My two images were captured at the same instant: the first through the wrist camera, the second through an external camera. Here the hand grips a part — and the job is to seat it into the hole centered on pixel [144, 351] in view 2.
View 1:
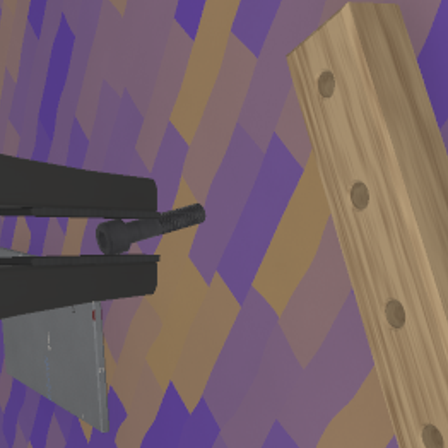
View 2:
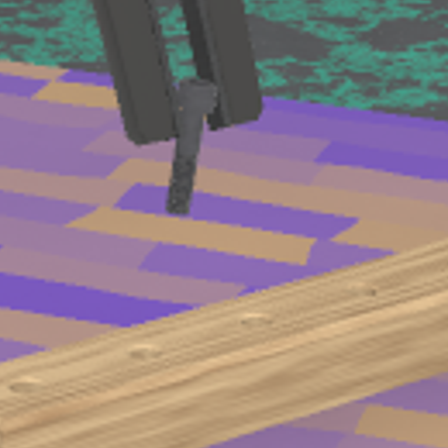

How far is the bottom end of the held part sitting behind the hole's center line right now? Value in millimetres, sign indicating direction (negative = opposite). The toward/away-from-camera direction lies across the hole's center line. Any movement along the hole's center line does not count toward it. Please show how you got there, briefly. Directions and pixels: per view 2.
View 2: tip at [177, 211], hole at [144, 351]
View 1: tip at [200, 212], hole at [357, 195]
Let g be the gap along the axis, d the offset away from view 2's camera, and s the offset to the right in view 2
s ≈ 4.8 mm
In view 2 it looks 21.8 mm out along the axis: 0.92 g + 0.38 d = 21.8
In view 1 it looks 29.3 mm out along the axis: 0.75 g - 0.61 d + 0.26 s = 29.3
Solving: g = 28.3 mm, d = -11.2 mm
So: -11.2
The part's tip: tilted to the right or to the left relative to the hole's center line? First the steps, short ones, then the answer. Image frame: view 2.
Tip at [177, 211]
20 mm back along its center line: [197, 87]
If it were straight, that would be at [179, 88]
The difference has a component of 18.1 px to the right
At about 6.56 px/mm, that's 18.1 / 6.56 = 2.8 mm
Its rear end leans asin(2.8 / 20) = 8° that way, so its tip points to the left
So: Left
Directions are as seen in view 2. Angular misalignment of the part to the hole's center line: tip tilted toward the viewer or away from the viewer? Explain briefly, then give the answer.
Tip at [177, 211]
20 mm back along its center line: [197, 87]
If it were straight, that would be at [179, 88]
The difference has a component of 2.0 px away from the viewer
At about 1.98 px/mm, that's 2.0 / 1.98 = 1.0 mm
Its rear end leans asin(1.0 / 20) = 3° that way, so its tip points toward the viewer
So: Toward
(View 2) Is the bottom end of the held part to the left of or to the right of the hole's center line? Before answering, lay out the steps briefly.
Tip at [177, 211], hole at [144, 351]
Gap along the axis ≈ 28.2 mm
Pushed straight in, it lands at [174, 379]
Its miss has a component of 29.7 px to the right
Scale that way ≈ 6.25 px/mm
Offset = 29.7 / 6.25 = 4.8 mm
So: Right
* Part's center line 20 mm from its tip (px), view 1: [106, 239]
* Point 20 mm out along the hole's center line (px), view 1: [273, 204]
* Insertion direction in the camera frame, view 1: [0.86, -0.11, 0.50]
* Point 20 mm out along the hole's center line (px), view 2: [146, 235]
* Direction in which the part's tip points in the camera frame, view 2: [-0.16, 0.93, 0.33]
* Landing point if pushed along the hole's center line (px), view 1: [317, 200]
